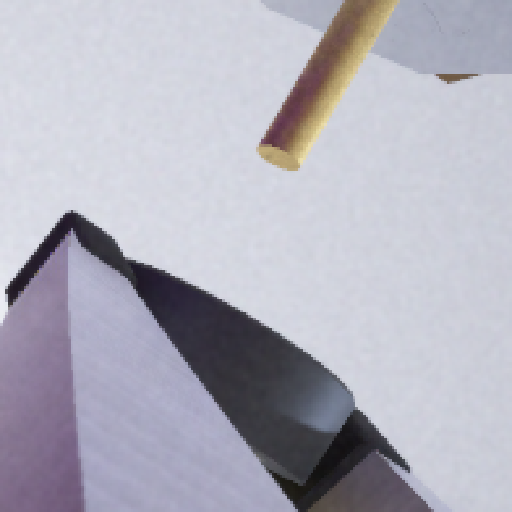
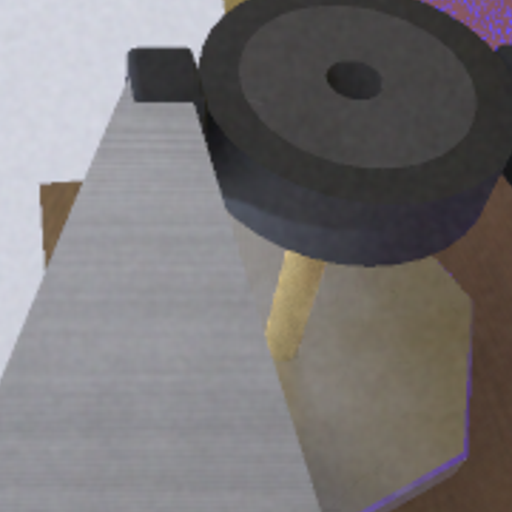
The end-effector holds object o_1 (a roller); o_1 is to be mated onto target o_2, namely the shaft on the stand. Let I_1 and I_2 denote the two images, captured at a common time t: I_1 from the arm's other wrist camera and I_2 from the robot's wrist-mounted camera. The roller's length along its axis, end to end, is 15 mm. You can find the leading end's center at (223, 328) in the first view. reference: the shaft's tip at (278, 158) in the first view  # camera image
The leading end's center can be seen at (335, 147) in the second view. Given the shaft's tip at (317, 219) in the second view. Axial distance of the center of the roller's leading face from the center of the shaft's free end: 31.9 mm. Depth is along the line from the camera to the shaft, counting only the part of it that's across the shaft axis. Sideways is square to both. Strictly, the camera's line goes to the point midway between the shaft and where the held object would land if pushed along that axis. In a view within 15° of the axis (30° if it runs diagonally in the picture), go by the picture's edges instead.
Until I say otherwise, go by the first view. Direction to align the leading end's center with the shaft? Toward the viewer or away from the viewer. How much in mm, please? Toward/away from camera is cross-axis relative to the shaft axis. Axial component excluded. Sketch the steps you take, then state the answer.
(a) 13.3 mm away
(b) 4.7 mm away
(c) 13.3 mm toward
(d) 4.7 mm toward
The first view: leading end at (223, 328), shaft at (278, 158)
The second view: leading end at (335, 147), shaft at (317, 219)
Let g be the gap along the axis, d the offset away from the first view's camera, and s the offset to the right in the first view
s ≈ 6.6 mm
In the first view it looks 28.0 mm out along the axis: 0.93 g + 0.36 d - 0.01 s = 28.0
In the second view it looks -0.5 mm across the axis (right is positive): -0.78 d - 0.63 s = -0.5
Solving: g = 32.0 mm, d = -4.7 mm
So: b
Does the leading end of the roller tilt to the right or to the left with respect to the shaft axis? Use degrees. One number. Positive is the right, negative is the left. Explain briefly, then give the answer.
Leading end at (223, 328)
10 mm back along its center line: (190, 378)
If it were straight, that would be at (193, 379)
The difference has a component of 2.7 px to the left
At about 6.21 px/mm, that's 2.7 / 6.21 = 0.4 mm
Its tail end leans asin(0.4 / 10) = 2° that way, so its leading end points to the right
So: +2
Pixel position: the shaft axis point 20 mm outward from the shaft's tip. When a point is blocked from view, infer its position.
(220, 255)
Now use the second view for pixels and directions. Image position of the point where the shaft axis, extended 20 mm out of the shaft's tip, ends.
(336, 155)
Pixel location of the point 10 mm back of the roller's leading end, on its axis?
(347, 104)
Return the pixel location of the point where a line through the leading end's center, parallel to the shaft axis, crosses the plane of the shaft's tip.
(304, 251)
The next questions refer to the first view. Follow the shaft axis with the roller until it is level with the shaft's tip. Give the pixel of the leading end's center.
(319, 165)
